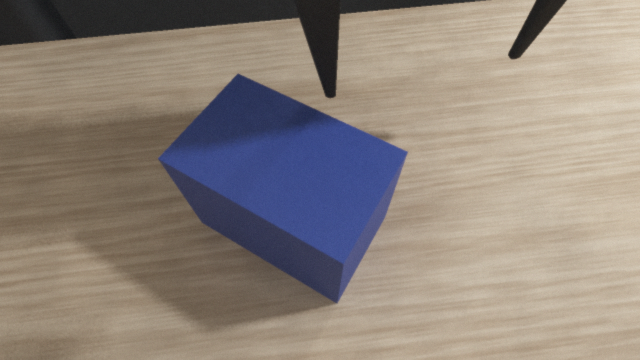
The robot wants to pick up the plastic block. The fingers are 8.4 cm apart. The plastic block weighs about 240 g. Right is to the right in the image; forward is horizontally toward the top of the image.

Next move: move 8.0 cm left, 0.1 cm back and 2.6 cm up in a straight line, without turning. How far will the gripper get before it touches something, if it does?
All the way
